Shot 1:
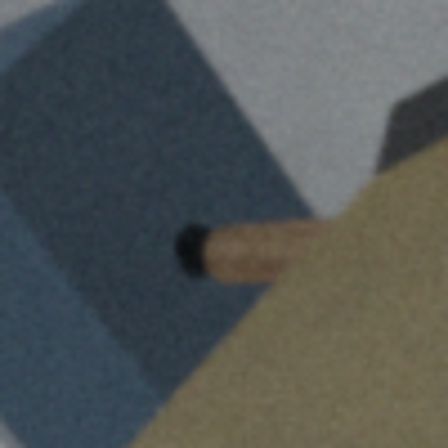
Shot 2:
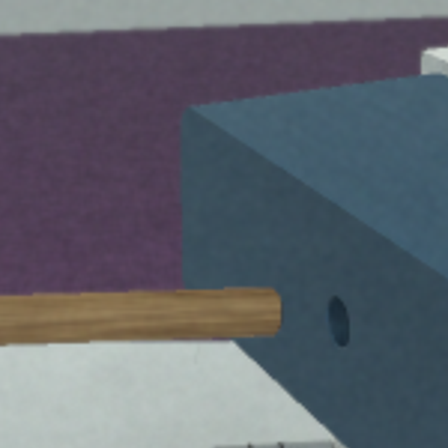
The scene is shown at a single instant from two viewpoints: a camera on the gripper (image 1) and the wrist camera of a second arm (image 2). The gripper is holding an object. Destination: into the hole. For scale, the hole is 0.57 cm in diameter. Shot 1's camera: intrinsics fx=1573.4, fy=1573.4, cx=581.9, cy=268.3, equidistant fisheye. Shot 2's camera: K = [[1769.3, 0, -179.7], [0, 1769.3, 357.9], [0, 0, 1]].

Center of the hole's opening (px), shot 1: (199, 249)
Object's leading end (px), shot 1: (227, 254)
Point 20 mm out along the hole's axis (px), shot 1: (329, 223)
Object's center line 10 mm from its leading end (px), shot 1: (286, 250)
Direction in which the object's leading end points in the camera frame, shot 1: [-0.70, 0.03, 0.72]
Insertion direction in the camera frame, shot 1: [-0.76, 0.11, 0.65]
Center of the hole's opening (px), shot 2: (337, 322)
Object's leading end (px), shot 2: (273, 311)
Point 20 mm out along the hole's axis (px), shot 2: (167, 349)
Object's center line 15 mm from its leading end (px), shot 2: (144, 316)
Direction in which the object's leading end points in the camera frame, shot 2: [0.98, -0.04, 0.18]
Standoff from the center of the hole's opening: 7.9 mm
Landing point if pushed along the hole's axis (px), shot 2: (340, 301)
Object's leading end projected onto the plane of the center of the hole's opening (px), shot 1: (180, 263)
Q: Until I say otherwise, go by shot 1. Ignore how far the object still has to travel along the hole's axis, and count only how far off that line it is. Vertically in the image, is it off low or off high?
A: Low
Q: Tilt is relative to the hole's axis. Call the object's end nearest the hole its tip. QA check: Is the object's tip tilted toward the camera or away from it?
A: The tip is tilted 6° away from the camera.
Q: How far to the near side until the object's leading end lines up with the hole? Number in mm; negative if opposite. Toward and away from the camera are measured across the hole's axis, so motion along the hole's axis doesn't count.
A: -2.6
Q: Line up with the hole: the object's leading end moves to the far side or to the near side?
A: Far side
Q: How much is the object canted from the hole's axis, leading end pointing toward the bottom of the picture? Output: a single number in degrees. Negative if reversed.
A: -4
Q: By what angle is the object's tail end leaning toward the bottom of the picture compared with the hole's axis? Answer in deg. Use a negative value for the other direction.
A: 4
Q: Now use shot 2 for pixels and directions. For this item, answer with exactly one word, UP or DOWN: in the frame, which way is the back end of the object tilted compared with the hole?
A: UP
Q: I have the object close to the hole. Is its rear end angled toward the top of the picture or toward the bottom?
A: Top
